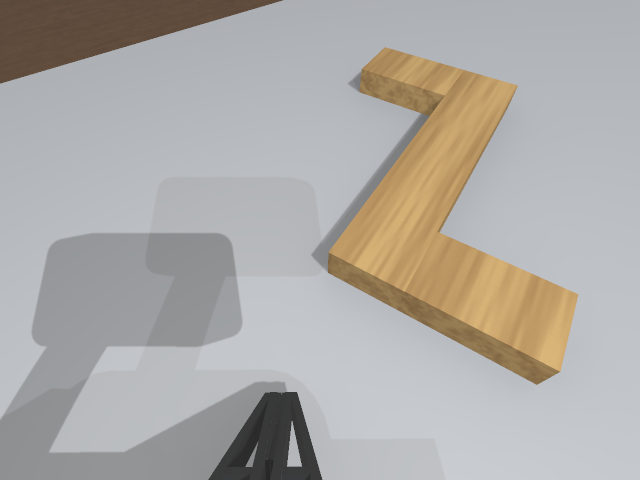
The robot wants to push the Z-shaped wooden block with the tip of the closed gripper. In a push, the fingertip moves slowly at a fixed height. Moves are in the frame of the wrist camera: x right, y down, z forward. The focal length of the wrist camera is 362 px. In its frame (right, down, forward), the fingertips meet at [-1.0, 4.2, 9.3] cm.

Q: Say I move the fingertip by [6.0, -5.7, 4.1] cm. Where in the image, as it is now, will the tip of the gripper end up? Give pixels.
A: [454, 199]

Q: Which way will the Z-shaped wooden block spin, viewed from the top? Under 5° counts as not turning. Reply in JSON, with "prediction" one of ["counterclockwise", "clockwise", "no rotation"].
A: {"prediction": "counterclockwise"}

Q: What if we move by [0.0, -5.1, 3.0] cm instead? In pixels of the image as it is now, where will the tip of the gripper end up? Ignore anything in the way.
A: [290, 212]
